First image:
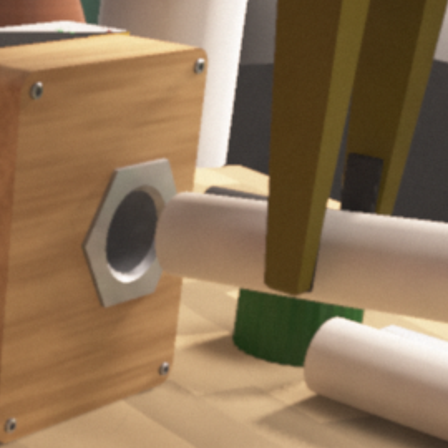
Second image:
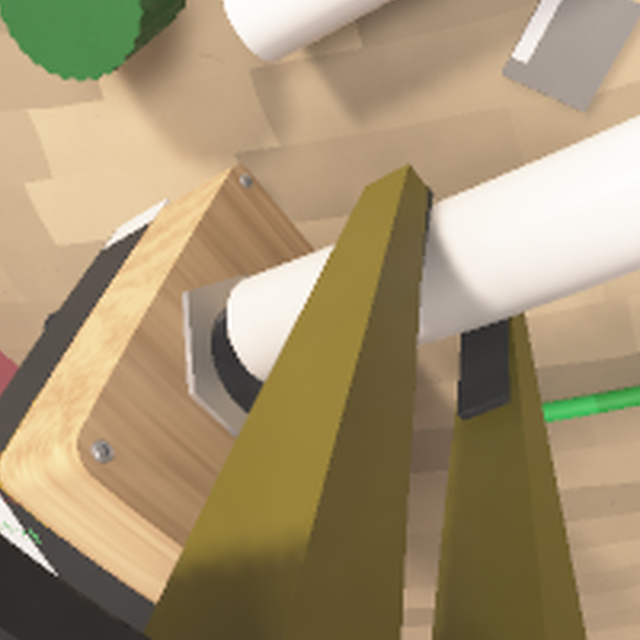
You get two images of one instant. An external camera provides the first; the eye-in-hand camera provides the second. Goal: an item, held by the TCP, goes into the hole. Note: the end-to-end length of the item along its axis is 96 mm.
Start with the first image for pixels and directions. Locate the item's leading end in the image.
x=181, y=234

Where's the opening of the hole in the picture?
x=136, y=233

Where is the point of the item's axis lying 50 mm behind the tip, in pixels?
x=331, y=256

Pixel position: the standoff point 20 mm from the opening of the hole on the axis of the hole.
x=192, y=249

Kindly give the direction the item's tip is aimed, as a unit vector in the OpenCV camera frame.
[-0.67, -0.19, 0.72]

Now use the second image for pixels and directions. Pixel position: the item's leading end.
x=267, y=330

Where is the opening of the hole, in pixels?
x=256, y=362

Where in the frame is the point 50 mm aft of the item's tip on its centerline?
x=455, y=266

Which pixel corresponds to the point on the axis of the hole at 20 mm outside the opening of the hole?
x=320, y=336

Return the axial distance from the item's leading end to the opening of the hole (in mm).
10.8 mm

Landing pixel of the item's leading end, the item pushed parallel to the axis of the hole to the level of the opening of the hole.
x=234, y=345

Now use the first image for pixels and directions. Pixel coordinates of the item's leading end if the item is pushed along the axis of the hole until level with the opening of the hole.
x=151, y=226

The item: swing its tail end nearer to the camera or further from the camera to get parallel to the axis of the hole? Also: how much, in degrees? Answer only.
further, 3.2 deg

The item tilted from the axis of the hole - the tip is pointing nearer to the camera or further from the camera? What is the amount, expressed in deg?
further, 3.2 deg

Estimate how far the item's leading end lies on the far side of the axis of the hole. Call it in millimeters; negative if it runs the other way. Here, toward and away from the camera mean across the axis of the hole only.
+6.6

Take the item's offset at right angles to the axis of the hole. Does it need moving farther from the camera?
No.

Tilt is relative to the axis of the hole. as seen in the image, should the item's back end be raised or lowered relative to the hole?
it should be lowered.

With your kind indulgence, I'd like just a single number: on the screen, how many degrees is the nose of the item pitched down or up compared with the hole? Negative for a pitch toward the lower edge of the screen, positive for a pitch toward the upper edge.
-5.5°

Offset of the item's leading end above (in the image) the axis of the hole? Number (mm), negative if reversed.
+3.3

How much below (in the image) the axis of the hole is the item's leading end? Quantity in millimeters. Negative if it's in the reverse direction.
-3.3

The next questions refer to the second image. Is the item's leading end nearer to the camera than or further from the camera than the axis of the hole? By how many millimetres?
nearer, 4.7 mm

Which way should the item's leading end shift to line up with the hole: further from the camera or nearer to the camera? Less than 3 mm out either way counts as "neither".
further
